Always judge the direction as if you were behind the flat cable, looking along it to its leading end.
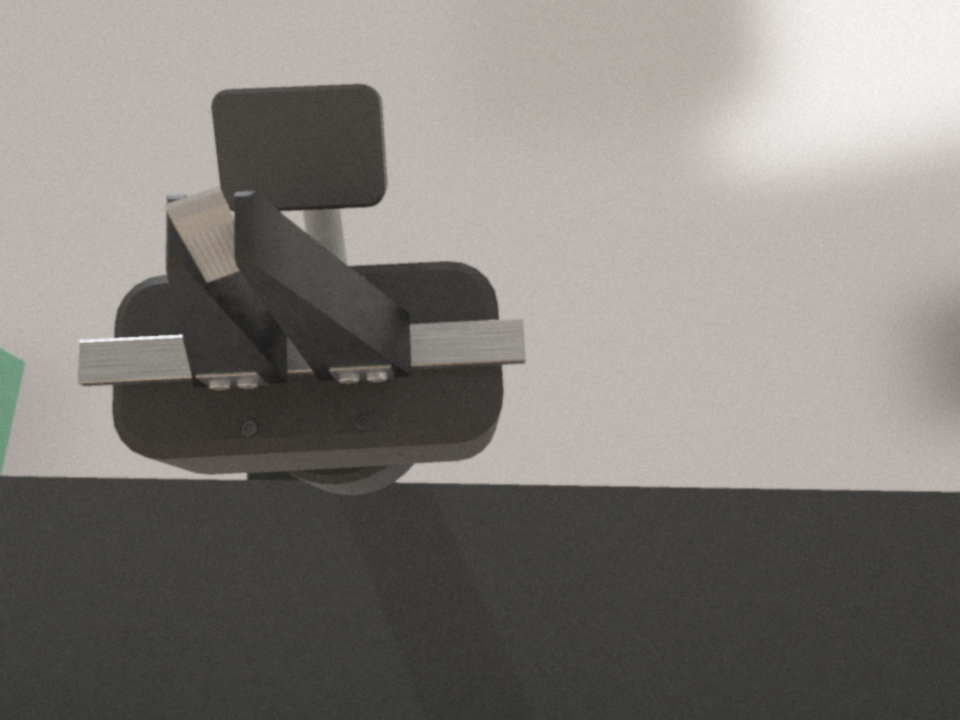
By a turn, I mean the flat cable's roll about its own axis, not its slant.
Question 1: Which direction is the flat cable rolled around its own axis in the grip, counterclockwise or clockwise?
Clockwise
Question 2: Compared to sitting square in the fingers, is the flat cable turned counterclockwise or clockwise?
Clockwise
